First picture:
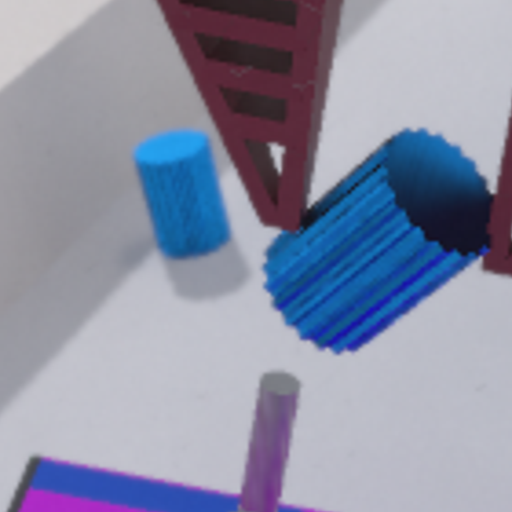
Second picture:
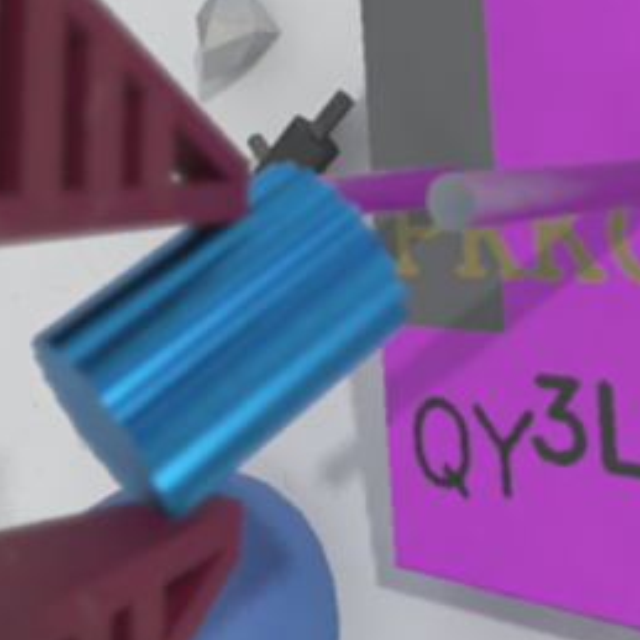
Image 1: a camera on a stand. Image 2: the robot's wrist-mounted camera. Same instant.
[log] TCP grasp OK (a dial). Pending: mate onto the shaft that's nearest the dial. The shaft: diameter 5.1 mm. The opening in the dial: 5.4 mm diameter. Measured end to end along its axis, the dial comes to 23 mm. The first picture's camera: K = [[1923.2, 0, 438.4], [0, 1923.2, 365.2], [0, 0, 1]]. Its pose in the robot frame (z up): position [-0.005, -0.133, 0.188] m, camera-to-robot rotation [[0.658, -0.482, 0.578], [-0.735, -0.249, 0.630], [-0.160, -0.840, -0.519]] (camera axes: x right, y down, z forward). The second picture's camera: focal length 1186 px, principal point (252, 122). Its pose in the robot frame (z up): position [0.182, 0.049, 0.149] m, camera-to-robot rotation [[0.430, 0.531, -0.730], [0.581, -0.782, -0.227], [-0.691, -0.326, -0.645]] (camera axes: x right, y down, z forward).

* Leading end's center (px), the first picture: (319, 291)
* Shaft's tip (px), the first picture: (280, 382)
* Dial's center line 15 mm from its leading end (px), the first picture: (396, 228)
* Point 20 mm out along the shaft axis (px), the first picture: (305, 242)
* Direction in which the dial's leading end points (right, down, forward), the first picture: [-0.62, 0.45, 0.64]
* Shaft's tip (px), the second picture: (450, 202)
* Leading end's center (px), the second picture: (332, 248)
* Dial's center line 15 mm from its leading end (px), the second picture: (188, 361)
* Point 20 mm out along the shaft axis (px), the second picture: (293, 220)
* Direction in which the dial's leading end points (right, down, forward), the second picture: [0.75, -0.52, 0.41]
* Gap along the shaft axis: 1.45 cm
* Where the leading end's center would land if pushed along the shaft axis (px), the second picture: (442, 233)
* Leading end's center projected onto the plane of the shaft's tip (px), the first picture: (301, 392)
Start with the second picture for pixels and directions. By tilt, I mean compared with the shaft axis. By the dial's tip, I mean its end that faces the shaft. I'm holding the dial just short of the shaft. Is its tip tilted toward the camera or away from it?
Toward the camera.
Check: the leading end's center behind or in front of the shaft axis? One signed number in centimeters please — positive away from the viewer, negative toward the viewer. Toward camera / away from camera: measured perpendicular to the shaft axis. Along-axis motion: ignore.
0.14
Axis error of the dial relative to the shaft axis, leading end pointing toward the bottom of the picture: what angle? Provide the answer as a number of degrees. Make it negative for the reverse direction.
-28
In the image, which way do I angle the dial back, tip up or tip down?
Tip down
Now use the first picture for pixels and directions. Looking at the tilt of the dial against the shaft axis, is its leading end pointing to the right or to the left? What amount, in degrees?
29° left
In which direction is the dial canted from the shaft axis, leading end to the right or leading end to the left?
Left
